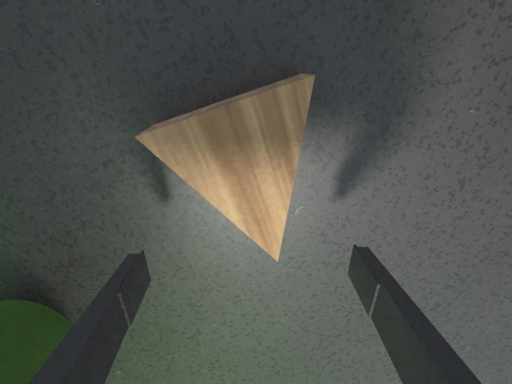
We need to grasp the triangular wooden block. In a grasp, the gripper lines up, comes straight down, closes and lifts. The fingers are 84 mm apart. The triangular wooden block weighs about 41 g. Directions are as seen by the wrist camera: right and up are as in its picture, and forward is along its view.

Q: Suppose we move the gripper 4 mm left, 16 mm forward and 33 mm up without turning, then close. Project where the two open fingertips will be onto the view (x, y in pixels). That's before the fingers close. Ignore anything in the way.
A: [153, 185] and [329, 182]

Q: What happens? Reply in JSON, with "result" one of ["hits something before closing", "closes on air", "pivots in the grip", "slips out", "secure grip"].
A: {"result": "secure grip"}

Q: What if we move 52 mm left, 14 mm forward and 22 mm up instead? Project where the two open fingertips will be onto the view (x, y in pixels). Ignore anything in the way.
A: [49, 209] and [229, 205]

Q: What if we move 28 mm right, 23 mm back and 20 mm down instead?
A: [203, 350] and [461, 339]
